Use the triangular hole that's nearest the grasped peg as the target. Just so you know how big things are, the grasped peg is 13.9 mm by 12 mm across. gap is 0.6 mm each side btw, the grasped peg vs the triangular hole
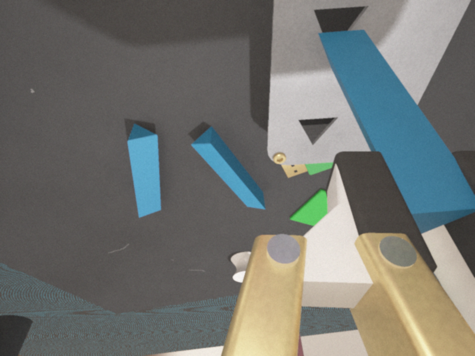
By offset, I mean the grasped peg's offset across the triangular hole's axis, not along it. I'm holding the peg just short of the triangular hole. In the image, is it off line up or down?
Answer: down
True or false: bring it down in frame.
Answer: False
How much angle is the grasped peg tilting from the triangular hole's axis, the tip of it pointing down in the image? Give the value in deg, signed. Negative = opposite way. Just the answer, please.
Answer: -7.4
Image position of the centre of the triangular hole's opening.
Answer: (337, 25)
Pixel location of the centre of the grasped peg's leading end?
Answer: (337, 43)
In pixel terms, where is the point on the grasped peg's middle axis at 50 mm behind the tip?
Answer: (407, 171)
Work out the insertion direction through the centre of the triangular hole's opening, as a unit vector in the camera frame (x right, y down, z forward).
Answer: [-0.04, -0.73, 0.68]
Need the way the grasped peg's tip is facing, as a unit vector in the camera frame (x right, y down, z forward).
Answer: [-0.07, -0.81, 0.58]
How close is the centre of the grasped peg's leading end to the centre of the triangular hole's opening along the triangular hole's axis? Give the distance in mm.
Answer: 1.1 mm
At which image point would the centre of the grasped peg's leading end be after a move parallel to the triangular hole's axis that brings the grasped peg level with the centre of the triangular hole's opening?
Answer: (336, 42)
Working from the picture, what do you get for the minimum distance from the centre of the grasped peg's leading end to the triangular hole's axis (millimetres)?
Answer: 5.0 mm
